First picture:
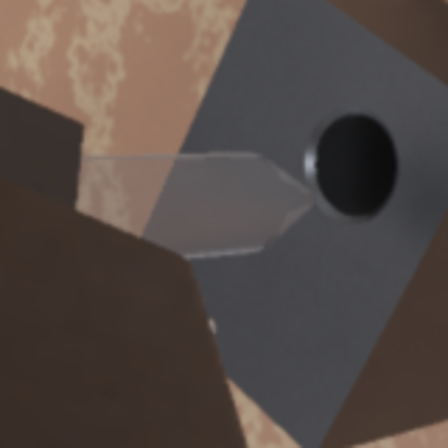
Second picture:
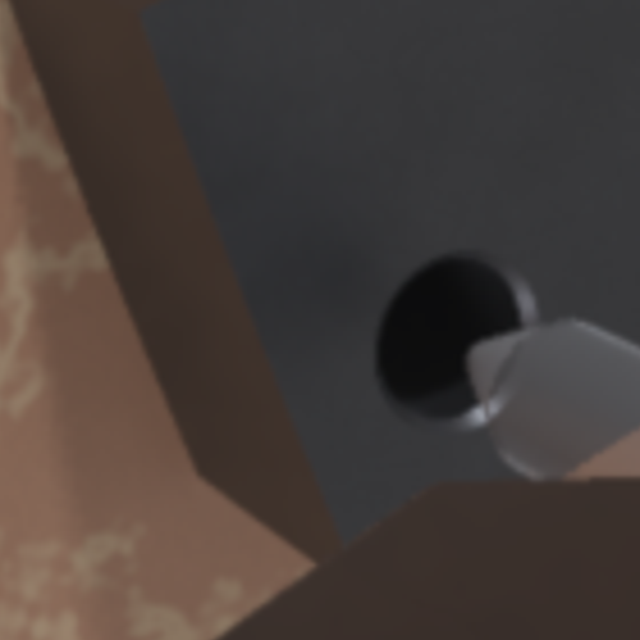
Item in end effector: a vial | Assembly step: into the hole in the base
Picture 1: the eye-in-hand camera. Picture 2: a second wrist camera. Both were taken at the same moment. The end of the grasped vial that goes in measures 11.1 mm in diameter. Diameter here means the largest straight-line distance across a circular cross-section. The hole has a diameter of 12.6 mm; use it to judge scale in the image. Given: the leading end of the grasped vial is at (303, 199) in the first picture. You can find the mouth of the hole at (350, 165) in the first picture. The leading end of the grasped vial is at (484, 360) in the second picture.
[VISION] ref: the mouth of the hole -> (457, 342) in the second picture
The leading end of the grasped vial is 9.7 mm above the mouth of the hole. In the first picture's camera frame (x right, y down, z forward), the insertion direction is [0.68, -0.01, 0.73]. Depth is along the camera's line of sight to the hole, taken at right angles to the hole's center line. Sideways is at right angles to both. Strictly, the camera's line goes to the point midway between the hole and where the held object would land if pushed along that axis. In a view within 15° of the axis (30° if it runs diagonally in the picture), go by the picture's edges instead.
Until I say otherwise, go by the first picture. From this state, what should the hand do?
Move the vial 3.7 mm up in the image. Then push it straight in.
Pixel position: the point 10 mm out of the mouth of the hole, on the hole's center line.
(298, 167)
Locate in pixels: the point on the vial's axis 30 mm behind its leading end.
(116, 210)
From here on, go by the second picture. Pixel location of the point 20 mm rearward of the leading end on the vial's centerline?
(638, 441)
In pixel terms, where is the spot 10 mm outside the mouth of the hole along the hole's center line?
(524, 378)
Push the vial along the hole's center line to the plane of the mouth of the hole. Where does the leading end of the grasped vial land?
(419, 325)
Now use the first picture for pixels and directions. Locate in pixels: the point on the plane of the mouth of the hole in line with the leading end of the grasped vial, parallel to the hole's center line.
(354, 195)
